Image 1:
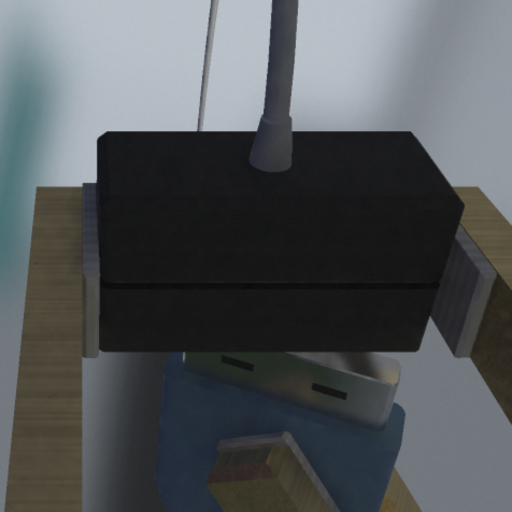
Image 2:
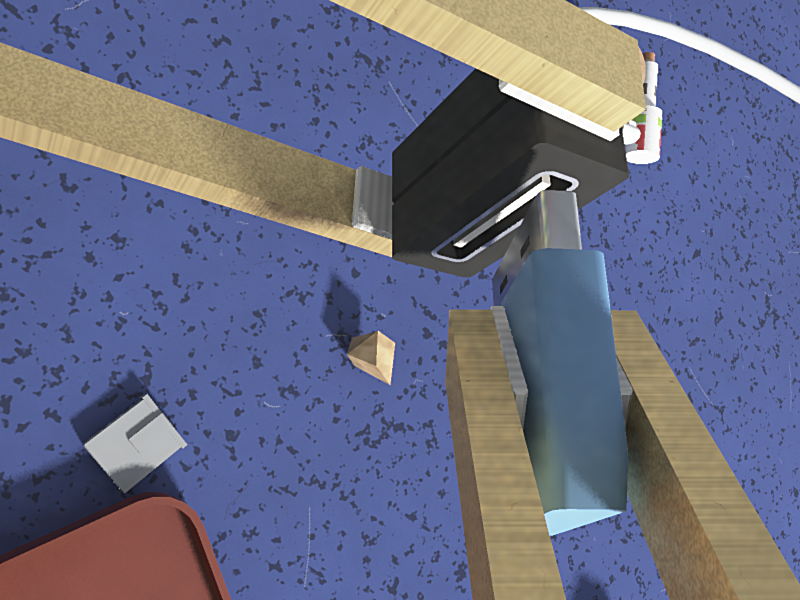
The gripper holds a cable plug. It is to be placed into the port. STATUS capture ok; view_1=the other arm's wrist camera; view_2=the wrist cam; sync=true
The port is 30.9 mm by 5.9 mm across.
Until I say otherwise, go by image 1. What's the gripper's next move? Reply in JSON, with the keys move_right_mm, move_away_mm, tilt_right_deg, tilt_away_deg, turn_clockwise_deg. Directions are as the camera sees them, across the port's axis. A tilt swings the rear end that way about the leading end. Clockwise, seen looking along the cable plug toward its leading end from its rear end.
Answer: {"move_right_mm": -6.7, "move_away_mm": -2.3, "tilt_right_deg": 0, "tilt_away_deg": 0, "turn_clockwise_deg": 24}
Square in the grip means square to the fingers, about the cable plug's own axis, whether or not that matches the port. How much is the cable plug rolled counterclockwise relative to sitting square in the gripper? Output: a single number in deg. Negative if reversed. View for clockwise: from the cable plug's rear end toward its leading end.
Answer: -4.4
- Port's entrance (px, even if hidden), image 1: (248,307)
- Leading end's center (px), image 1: (290,341)
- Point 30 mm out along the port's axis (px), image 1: (226,447)
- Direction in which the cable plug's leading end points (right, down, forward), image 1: [0.00, -0.84, -0.55]
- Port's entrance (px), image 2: (498,221)
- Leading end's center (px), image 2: (529,240)
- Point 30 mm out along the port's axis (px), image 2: (509,395)
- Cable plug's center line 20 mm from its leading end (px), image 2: (539,362)
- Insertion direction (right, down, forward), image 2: [0.00, -0.92, 0.39]
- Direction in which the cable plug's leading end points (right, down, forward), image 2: [0.00, -0.92, 0.39]
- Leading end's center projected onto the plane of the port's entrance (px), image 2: (526,203)
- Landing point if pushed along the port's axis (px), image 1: (297,306)
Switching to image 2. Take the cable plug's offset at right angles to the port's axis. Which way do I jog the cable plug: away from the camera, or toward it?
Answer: away
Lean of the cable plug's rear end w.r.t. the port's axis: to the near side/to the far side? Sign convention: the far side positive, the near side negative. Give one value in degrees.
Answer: 0.0
